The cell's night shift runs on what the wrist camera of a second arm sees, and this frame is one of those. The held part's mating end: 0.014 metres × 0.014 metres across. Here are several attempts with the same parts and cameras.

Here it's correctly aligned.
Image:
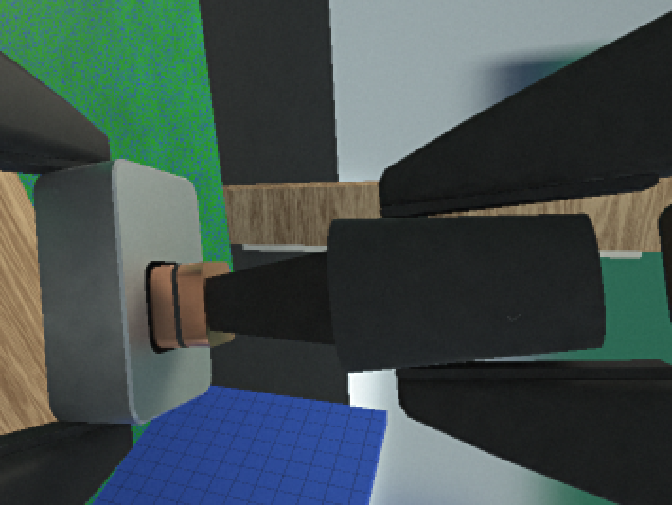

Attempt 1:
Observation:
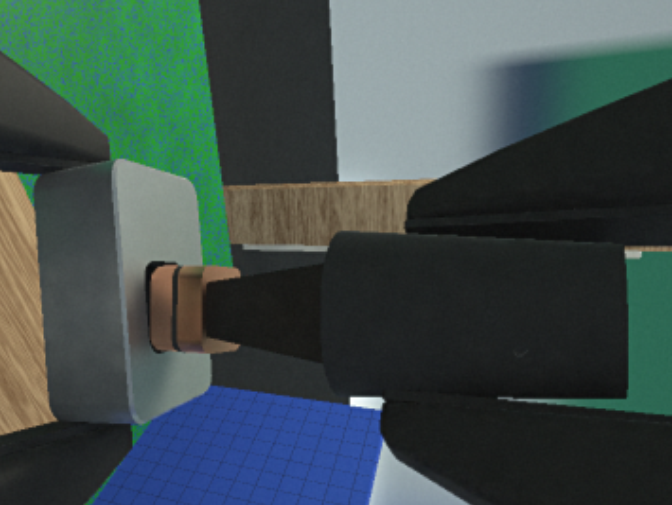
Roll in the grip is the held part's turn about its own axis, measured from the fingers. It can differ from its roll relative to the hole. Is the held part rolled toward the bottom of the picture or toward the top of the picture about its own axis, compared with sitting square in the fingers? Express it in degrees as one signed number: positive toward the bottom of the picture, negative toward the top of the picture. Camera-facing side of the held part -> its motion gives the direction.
29
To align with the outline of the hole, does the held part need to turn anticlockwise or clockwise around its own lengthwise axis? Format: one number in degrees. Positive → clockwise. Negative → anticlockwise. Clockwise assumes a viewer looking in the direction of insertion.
-3
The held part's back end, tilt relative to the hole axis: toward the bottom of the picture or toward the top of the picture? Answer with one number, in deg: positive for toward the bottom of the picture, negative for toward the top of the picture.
4
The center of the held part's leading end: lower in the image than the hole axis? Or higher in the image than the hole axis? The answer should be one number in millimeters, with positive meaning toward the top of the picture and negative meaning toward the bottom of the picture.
-0.4

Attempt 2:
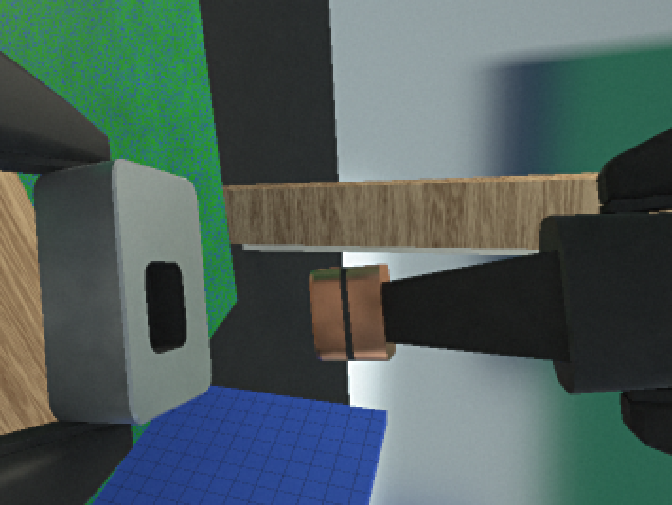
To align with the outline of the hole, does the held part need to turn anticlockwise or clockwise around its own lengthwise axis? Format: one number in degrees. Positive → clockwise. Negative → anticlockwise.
0
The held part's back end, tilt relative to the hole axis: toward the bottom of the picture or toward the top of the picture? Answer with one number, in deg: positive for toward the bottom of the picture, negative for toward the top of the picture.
0
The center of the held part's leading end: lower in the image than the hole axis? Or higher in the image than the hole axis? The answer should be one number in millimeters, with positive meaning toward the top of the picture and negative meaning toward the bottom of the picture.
-2.7

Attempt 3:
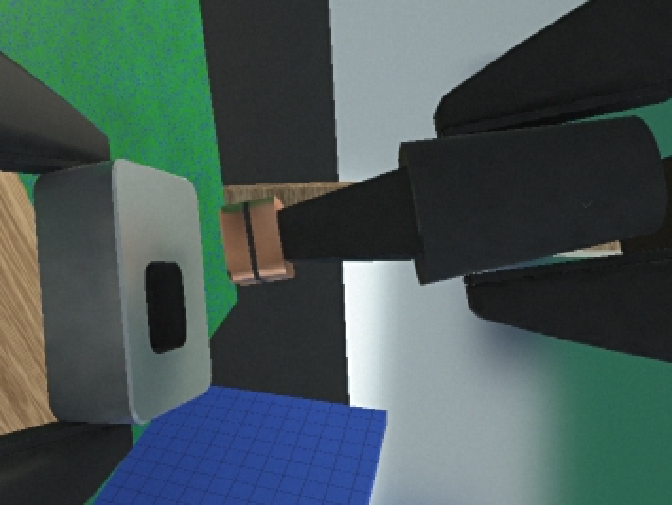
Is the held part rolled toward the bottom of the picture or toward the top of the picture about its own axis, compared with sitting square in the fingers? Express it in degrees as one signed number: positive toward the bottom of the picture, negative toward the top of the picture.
0
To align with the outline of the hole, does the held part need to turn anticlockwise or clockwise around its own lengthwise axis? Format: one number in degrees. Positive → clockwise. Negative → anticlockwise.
-2
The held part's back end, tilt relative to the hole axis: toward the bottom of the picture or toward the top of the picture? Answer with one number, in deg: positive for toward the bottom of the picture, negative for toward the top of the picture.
-4
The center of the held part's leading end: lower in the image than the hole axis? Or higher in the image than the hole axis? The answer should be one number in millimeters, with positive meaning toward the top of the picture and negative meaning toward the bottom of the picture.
9.6

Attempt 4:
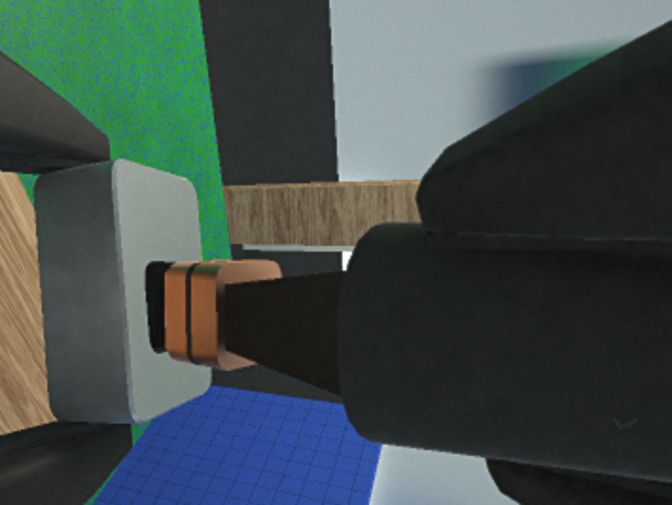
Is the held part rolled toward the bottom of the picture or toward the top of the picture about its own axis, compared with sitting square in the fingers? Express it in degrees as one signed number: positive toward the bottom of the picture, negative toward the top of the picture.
-31
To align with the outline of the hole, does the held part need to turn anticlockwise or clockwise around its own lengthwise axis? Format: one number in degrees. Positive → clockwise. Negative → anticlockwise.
2
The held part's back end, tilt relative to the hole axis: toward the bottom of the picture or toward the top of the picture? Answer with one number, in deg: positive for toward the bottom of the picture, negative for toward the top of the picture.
6
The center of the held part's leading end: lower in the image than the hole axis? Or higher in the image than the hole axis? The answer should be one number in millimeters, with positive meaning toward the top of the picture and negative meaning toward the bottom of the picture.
-0.7

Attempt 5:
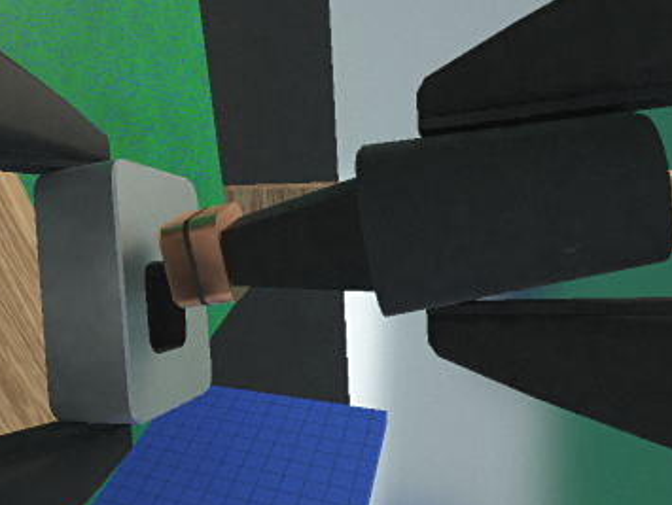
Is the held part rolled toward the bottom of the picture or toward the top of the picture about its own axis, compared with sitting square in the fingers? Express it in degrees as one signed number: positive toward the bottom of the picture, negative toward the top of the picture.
15
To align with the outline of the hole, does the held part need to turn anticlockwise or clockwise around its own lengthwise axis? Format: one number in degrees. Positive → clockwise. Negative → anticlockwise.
16
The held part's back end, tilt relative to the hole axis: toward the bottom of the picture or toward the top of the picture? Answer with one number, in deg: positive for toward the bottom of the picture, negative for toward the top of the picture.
-3
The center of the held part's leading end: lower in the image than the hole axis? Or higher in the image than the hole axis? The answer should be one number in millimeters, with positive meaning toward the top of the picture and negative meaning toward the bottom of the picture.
7.8

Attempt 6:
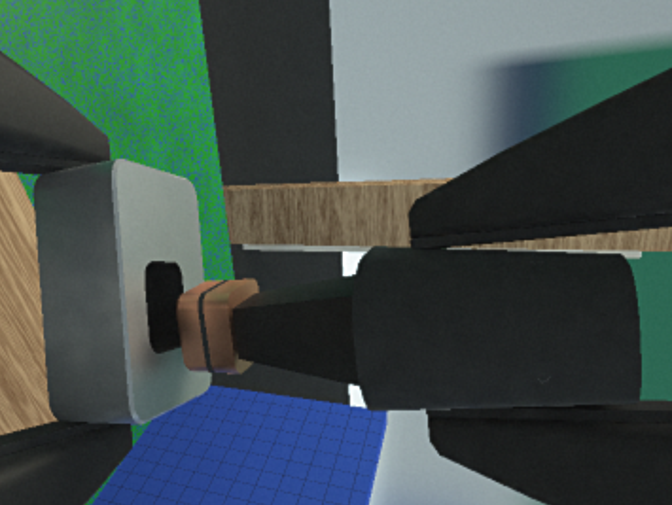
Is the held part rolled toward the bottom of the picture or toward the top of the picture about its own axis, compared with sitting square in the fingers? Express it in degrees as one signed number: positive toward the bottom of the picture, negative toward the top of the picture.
11
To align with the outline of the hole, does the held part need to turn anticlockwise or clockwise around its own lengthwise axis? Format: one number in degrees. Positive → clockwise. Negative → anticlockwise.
11
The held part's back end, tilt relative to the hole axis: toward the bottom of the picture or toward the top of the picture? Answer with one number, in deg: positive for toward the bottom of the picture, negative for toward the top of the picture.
2
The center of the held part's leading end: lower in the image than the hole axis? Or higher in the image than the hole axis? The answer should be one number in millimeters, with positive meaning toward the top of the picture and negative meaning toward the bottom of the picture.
-3.7
